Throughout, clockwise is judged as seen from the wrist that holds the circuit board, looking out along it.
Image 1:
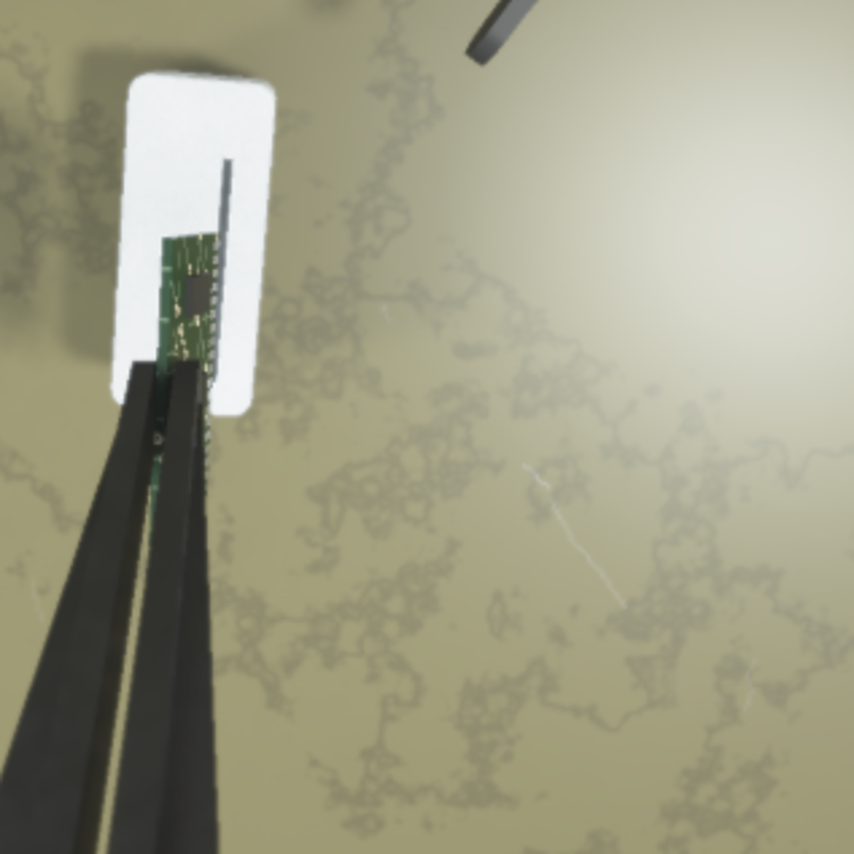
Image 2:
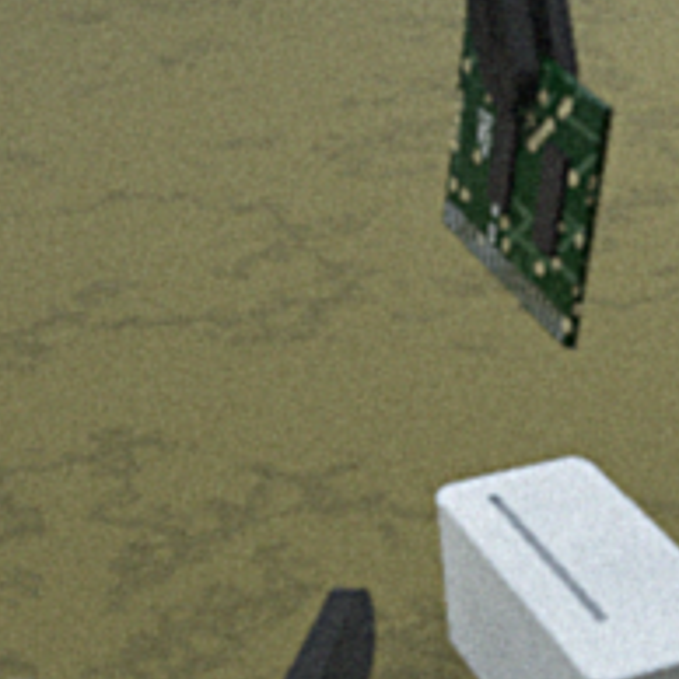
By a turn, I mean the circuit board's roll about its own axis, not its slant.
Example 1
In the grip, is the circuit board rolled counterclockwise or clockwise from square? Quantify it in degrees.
3 degrees clockwise
